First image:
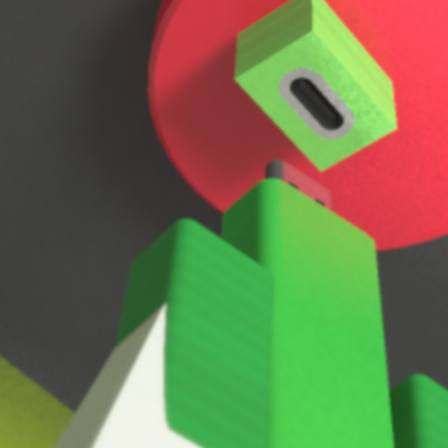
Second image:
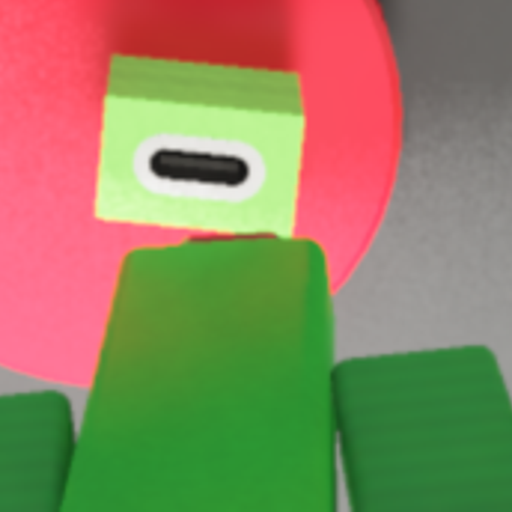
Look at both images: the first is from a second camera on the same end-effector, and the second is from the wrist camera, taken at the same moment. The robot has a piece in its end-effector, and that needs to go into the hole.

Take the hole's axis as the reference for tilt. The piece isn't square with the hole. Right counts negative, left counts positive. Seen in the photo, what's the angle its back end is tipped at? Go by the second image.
3°
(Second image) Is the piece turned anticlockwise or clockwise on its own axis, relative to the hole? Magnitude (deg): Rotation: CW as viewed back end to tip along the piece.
12 degrees anticlockwise
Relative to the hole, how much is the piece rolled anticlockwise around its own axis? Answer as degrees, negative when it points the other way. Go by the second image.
12
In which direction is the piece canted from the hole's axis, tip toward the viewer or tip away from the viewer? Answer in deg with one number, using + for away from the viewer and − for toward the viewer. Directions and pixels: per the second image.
1
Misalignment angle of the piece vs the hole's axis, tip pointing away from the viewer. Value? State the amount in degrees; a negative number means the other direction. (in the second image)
1
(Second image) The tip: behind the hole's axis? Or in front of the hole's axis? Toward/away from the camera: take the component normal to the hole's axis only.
in front
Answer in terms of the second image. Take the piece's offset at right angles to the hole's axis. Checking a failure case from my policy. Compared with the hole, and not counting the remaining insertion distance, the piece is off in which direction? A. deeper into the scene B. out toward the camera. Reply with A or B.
B
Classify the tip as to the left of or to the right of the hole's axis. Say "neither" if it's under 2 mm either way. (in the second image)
right
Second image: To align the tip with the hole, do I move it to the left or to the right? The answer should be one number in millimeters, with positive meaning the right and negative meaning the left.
-3
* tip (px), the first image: (298, 180)
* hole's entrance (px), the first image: (317, 104)
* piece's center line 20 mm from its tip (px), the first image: (302, 327)
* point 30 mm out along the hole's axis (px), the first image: (320, 286)
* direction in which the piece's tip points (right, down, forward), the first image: [-0.03, -0.68, 0.73]
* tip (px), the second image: (231, 247)
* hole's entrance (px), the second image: (199, 167)
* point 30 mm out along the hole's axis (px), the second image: (197, 354)
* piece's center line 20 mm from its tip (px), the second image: (216, 383)
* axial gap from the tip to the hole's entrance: 16 mm
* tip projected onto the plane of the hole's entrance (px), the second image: (228, 160)
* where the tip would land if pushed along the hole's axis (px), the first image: (298, 94)
